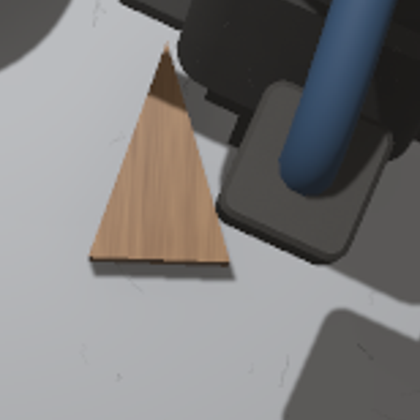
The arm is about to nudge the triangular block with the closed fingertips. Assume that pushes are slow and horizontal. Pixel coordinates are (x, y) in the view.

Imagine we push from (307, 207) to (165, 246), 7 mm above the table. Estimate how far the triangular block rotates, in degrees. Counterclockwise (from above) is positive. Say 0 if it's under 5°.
-45
